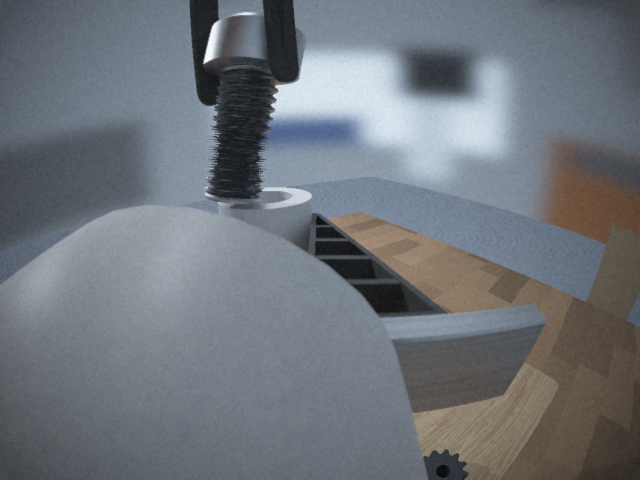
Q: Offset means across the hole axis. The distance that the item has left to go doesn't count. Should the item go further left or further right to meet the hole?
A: right
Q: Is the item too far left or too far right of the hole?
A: left
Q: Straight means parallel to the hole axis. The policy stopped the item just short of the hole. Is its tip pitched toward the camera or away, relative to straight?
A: Its tip is pitched toward the camera.
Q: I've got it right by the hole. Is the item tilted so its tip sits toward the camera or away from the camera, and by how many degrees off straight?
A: Tip toward the camera, 4°
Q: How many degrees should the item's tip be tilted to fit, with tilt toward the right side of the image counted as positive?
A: 10°
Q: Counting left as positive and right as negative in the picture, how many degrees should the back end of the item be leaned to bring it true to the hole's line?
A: 10°
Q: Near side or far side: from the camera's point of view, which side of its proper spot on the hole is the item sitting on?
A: Near side
